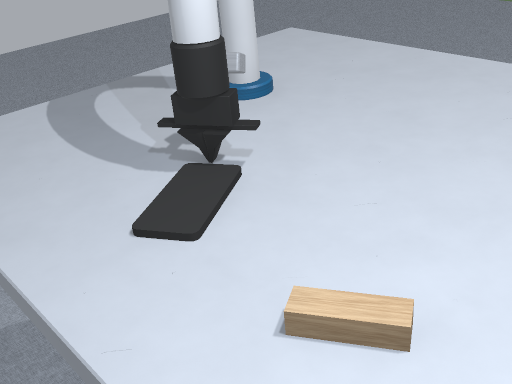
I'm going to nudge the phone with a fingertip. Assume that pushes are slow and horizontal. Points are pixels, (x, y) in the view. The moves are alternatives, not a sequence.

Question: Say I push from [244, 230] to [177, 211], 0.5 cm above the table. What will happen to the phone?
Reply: It slides, and turns clockwise by about 20° (seen from above).

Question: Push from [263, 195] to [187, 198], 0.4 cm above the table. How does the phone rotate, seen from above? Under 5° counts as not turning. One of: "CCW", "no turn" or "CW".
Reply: no turn

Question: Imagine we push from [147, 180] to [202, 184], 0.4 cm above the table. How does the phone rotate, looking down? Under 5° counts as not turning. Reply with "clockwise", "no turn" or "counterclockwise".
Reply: clockwise

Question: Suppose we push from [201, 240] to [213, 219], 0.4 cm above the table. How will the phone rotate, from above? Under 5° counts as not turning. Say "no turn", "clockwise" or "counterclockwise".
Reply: no turn

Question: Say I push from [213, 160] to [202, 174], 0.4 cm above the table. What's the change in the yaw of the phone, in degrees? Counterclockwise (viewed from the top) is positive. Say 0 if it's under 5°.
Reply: 0

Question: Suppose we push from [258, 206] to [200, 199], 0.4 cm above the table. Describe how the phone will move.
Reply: It slides along with almost no turn.

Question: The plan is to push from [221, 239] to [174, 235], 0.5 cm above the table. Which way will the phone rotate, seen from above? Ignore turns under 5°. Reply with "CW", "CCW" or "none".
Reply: CW

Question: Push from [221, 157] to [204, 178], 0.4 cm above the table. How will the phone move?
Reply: It slides along with almost no turn.

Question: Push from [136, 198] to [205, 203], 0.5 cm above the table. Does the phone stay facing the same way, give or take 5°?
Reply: No.

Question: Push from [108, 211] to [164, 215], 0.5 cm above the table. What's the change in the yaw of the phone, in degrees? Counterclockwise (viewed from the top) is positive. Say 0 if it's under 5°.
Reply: 15

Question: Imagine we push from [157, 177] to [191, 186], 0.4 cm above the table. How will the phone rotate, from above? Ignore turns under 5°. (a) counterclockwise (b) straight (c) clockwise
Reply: c

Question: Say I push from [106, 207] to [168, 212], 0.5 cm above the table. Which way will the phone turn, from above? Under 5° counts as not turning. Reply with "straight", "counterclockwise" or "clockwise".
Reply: counterclockwise
